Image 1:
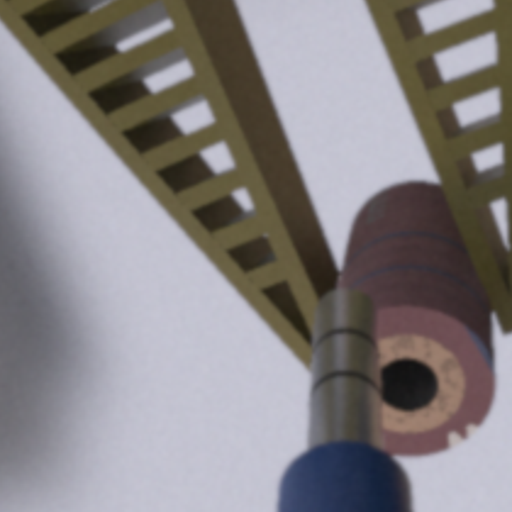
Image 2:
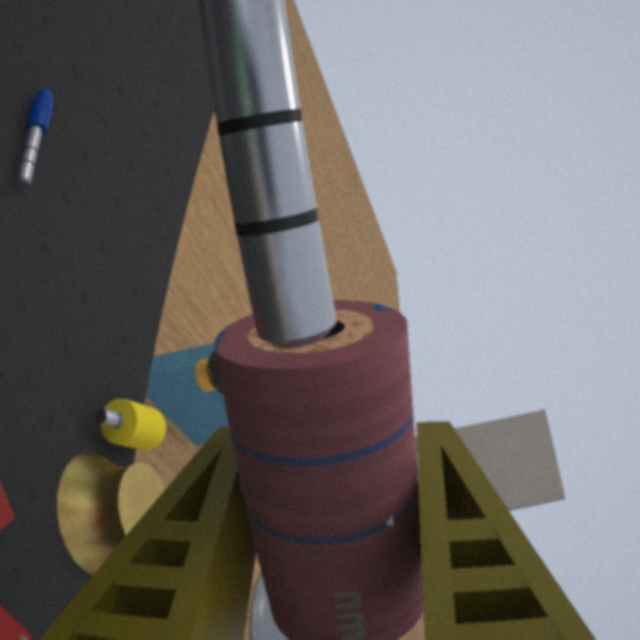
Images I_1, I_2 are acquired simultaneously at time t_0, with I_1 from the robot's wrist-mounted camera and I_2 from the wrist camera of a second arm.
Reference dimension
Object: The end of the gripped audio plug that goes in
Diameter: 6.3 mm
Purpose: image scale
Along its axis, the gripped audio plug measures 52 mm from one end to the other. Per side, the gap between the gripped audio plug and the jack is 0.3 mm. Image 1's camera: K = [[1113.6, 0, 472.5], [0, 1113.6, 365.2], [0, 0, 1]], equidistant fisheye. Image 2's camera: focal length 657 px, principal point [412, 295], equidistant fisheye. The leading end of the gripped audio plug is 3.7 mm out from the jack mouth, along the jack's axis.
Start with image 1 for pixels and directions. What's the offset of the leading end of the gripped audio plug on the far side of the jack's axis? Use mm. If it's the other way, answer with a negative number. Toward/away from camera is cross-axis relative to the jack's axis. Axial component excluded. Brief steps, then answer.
Image 1: leading end at [346, 312], jack at [407, 384]
Image 2: leading end at [298, 338], jack at [310, 329]
Let g be the gap along the axis, d the offset away from image 1's camera, and s the offset to the right in image 1
s ≈ -7.2 mm
In image 1 it looks -6.7 mm out along the axis: 0.53 g + 0.85 d + 0.05 s = -6.7
In image 2 it looks -0.6 mm out along the axis: 0.94 g + 0.25 d + 0.22 s = -0.6
Solving: g = 3.6 mm, d = -9.7 mm
So: -9.7
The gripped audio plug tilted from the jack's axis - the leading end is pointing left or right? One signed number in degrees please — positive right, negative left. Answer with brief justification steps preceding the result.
Leading end at [346, 312]
30 mm back along its center line: [345, 495]
If it were straight, that would be at [311, 496]
The difference has a component of 33.3 px right
At about 12.93 px/mm, that's 33.3 / 12.93 = 2.6 mm
Its tail end leans asin(2.6 / 30) = 5° that way, so its leading end points left
So: -5
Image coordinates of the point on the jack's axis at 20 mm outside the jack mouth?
[397, 499]
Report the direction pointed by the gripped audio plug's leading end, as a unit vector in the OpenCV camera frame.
[-0.09, -0.51, 0.85]
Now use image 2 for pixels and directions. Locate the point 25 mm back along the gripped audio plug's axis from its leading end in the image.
[243, 18]
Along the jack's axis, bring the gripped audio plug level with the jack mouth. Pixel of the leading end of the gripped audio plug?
[304, 380]
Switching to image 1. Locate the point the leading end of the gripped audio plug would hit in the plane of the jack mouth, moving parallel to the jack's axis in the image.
[349, 295]
